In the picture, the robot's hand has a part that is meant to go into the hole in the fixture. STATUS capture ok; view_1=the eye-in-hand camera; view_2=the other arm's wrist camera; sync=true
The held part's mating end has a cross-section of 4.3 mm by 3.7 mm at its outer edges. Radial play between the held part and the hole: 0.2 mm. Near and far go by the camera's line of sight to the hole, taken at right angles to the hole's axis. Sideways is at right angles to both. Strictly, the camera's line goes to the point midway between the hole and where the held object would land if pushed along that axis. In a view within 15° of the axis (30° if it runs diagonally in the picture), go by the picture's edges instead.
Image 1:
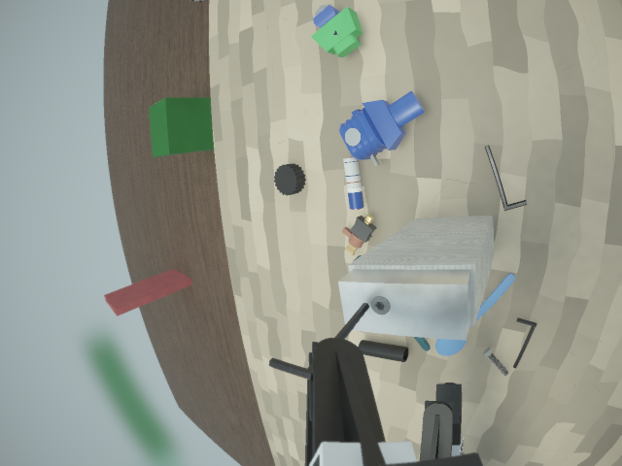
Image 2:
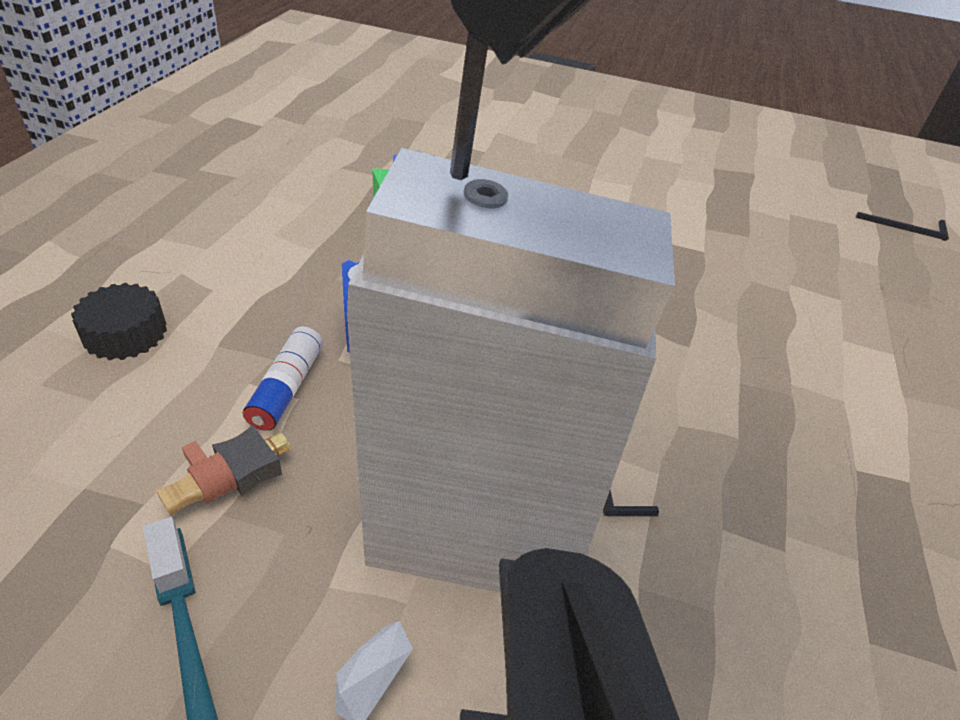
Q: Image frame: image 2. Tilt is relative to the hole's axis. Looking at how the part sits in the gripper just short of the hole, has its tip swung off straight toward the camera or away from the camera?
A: Its tip has swung 3.6° away from the camera.

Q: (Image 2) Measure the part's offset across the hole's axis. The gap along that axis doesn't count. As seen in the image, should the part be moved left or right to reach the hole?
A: Right

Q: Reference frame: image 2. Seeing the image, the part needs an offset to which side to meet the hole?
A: The right

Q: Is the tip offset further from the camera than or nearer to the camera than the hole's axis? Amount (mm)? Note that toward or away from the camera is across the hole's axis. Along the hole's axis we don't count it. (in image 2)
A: 1.2 mm further

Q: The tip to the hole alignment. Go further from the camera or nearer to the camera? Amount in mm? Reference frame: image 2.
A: 1.2 mm nearer

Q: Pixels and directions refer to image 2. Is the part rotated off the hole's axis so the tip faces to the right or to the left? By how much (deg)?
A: 0.9° right

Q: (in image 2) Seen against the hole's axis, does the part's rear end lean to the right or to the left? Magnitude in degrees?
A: 0.9° left
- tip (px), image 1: (366, 305)
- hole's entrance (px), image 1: (379, 306)
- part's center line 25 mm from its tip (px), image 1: (343, 334)
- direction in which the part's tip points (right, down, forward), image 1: [0.54, -0.32, 0.78]
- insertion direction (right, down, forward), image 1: [0.54, -0.25, 0.80]
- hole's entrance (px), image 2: (486, 190)
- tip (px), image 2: (458, 175)
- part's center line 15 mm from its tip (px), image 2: (467, 113)
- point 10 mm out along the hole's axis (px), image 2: (494, 149)
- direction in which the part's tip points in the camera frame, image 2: [-0.14, 0.66, 0.74]
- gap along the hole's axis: 1.5 mm
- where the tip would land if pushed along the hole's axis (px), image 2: (457, 181)
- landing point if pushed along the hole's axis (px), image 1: (367, 304)
